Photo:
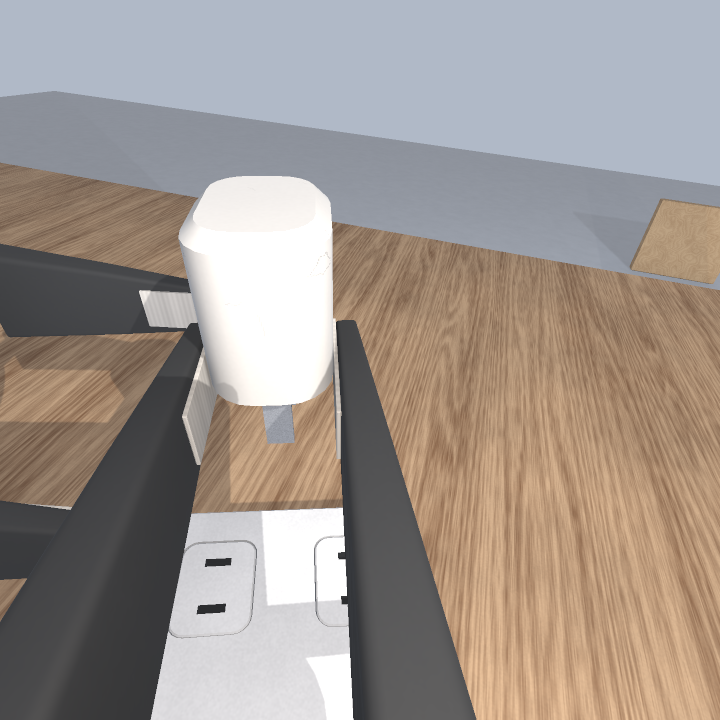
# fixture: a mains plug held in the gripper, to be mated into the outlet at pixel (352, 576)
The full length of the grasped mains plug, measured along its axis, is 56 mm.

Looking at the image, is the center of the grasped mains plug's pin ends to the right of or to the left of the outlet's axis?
left
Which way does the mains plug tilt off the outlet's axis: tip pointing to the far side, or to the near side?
far side
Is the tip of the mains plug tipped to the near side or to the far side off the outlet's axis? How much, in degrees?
far side, 3°
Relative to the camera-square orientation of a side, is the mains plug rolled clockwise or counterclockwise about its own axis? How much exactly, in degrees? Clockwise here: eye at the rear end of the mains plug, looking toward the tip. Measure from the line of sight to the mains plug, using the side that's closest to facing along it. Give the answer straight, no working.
clockwise, 8°
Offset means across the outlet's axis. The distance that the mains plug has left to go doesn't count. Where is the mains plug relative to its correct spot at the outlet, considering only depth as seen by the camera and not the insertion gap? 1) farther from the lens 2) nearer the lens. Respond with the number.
1
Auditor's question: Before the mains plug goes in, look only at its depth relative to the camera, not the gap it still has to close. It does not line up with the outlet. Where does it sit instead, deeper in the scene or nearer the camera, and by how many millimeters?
Deeper in the scene, 16 mm
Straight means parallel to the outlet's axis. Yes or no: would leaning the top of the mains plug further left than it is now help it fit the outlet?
no
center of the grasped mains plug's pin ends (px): [282, 422]
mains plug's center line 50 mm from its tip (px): [262, 232]
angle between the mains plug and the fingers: 90°
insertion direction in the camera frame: [-0.08, 0.81, 0.59]
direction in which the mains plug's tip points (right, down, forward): [-0.03, 0.77, 0.63]
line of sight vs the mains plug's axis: 43°
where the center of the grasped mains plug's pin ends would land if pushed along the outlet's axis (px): [285, 524]
